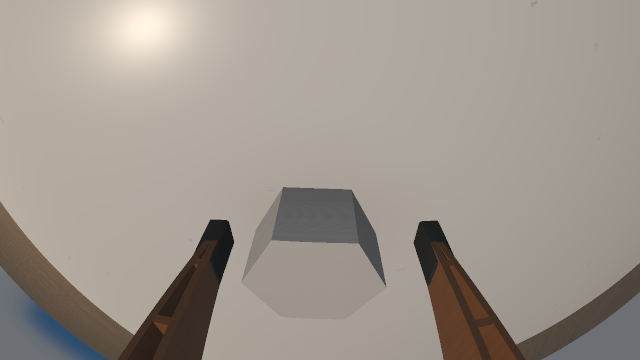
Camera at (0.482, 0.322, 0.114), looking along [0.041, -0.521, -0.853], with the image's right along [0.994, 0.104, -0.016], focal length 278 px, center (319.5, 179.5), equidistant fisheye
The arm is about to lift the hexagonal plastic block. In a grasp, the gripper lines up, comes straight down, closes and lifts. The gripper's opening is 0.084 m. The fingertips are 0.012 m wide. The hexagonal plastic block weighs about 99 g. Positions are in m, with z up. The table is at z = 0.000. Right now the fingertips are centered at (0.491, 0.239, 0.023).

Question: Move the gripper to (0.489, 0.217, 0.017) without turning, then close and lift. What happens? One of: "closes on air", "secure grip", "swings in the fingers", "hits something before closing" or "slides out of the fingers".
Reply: secure grip

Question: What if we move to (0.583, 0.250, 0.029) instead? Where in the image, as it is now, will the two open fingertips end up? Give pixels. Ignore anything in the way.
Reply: (437, 239) and (561, 227)

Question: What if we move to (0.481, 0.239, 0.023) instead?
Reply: (213, 229) and (397, 231)

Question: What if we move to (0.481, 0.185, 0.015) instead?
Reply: (229, 285) and (368, 289)

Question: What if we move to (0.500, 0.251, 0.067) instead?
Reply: (223, 300) and (480, 294)

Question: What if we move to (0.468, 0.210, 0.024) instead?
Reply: (197, 266) and (355, 273)
